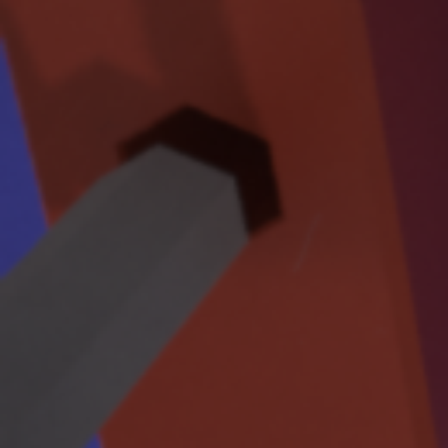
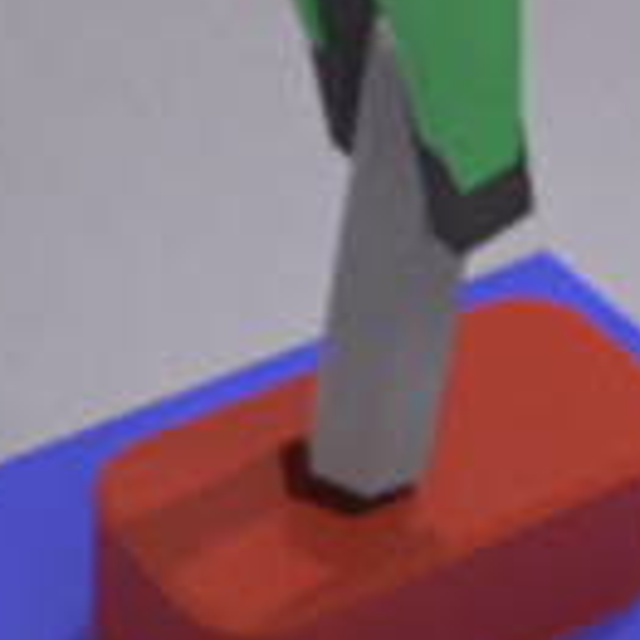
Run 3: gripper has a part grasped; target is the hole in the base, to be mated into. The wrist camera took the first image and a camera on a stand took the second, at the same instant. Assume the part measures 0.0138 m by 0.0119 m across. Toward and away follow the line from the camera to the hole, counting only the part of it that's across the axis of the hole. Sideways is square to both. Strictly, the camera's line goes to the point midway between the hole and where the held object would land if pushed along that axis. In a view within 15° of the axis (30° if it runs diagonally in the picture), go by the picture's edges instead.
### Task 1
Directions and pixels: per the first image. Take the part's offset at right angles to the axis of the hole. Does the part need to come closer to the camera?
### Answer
Yes.

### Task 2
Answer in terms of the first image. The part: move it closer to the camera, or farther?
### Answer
Closer

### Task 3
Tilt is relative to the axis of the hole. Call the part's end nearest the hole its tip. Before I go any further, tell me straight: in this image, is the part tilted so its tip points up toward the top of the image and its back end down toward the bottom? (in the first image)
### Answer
Yes

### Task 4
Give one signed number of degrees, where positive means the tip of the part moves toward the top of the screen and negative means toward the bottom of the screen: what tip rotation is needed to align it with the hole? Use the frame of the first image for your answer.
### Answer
-3.0

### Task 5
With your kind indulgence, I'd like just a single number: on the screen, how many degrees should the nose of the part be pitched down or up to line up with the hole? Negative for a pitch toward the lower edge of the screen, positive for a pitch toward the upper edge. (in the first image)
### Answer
-3.0°
